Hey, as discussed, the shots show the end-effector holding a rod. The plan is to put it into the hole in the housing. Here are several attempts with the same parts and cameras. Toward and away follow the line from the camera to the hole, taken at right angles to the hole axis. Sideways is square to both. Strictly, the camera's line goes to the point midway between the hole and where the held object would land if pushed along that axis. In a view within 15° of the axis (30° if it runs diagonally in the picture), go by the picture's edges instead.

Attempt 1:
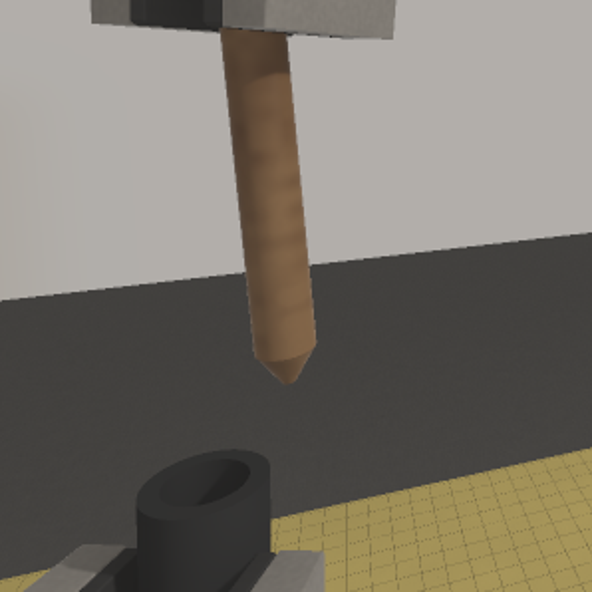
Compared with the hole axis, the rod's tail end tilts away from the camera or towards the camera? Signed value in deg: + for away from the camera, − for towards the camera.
-1
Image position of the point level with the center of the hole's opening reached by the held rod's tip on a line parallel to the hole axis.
(290, 463)

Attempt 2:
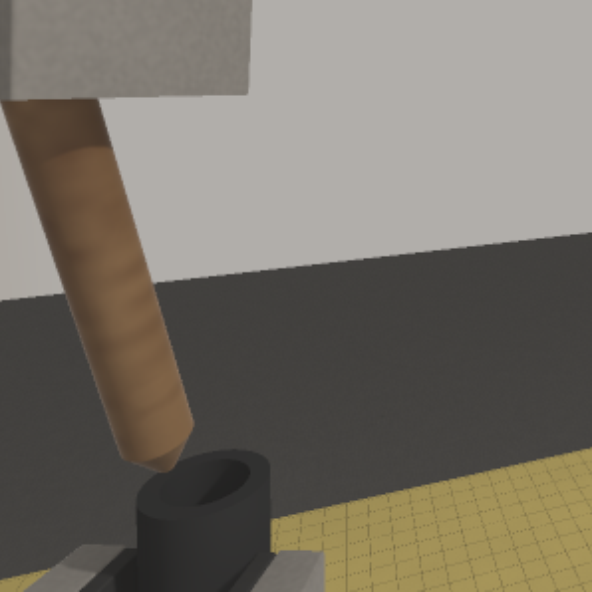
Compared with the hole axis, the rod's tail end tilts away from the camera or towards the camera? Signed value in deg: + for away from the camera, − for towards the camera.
-10
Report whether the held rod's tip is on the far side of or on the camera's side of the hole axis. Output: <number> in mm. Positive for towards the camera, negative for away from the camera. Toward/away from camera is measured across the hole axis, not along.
3.0
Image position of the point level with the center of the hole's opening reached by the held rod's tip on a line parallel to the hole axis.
(168, 505)

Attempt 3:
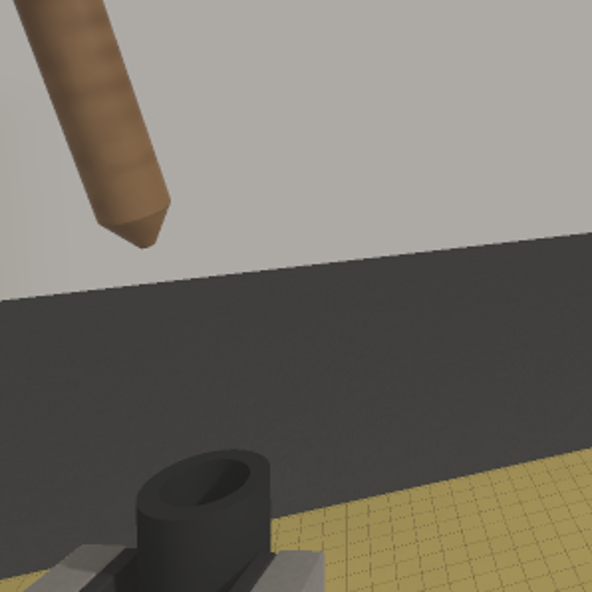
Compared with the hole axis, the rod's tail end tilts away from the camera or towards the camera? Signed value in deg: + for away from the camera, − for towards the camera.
-7
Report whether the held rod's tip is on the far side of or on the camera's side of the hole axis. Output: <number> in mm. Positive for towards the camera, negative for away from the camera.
0.5
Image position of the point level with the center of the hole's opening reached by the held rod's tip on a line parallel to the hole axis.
(153, 497)

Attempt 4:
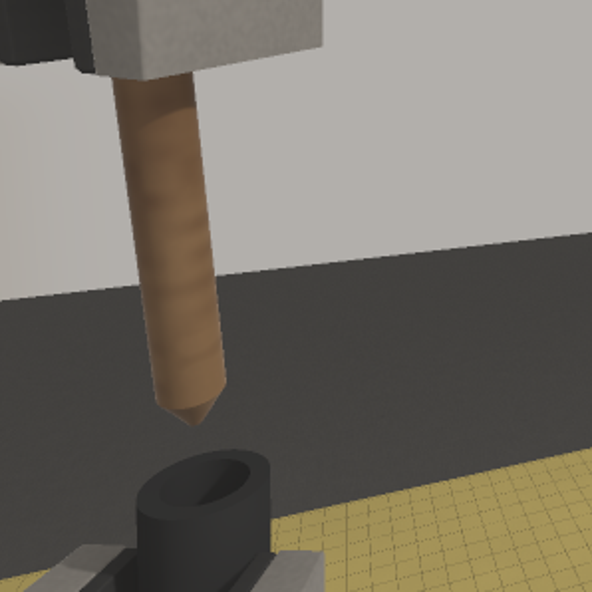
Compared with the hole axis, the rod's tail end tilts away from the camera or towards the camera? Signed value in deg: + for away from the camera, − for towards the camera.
-10
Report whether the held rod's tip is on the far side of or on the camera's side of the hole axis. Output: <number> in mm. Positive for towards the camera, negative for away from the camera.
0.9
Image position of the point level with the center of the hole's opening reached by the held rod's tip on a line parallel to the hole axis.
(196, 488)

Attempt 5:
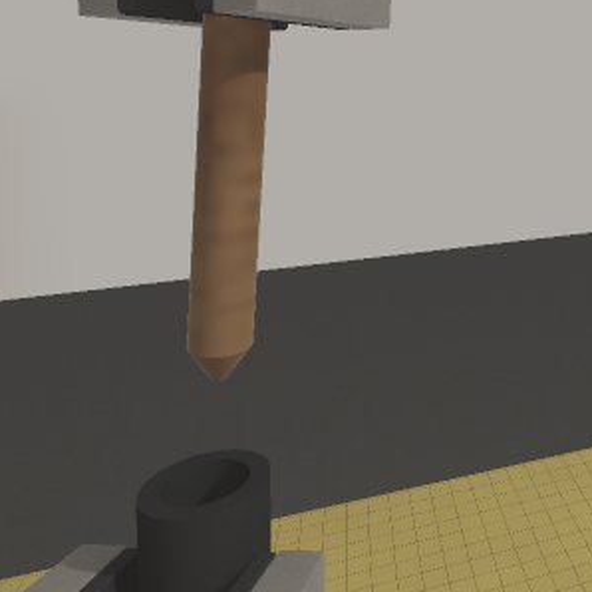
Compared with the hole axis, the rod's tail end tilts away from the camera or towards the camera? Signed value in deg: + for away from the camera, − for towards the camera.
-4
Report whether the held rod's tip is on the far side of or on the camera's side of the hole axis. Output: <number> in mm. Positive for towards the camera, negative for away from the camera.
-1.5
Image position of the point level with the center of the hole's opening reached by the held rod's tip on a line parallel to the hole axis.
(220, 471)

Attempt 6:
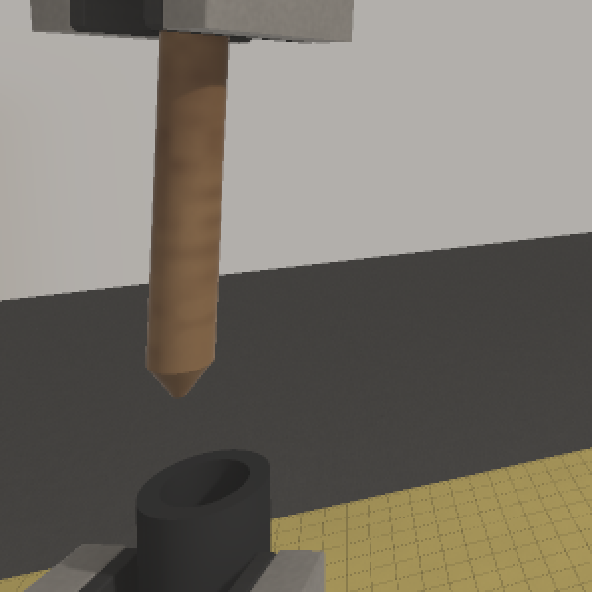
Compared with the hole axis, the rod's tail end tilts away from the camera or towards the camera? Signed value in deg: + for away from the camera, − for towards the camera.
-3
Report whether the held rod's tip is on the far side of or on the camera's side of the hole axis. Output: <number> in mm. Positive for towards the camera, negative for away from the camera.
-3.2
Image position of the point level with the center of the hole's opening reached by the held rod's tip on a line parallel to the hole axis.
(180, 474)

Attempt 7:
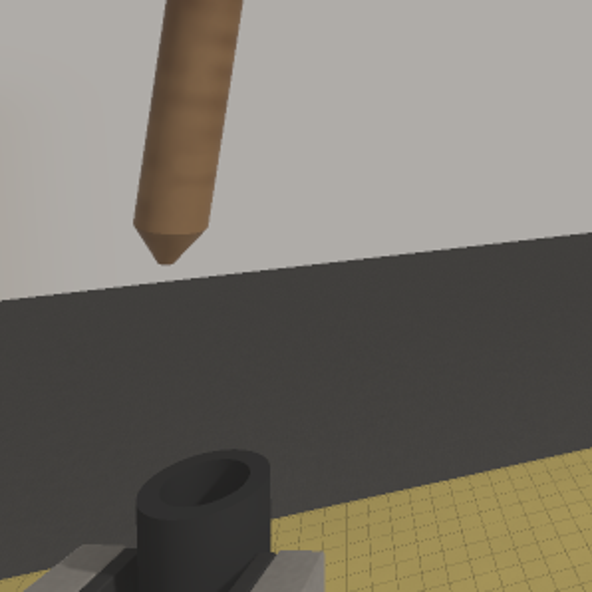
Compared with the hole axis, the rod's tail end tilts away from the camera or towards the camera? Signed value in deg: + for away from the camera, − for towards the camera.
-6
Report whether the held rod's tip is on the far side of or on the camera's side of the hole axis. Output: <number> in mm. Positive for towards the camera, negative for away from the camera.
3.9
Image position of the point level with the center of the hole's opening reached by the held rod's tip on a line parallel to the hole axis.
(171, 509)

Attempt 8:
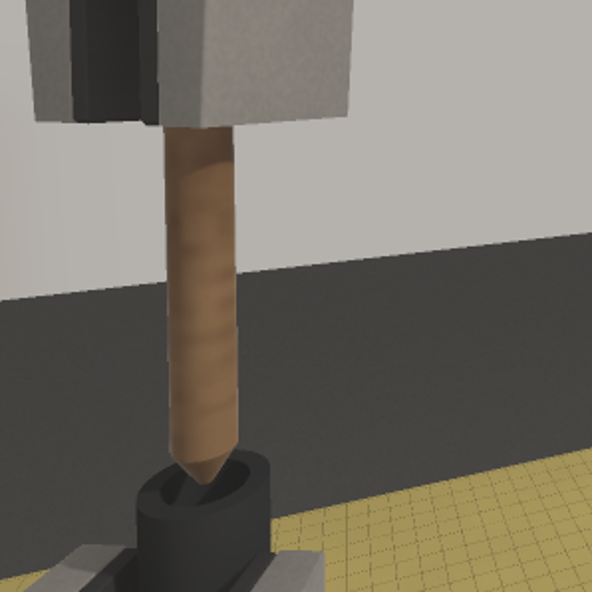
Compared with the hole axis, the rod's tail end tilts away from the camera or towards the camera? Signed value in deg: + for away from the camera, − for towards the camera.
0
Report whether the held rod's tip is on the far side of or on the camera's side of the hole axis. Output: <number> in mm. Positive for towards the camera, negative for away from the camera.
0.0
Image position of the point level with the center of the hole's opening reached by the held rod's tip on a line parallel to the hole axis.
(205, 481)
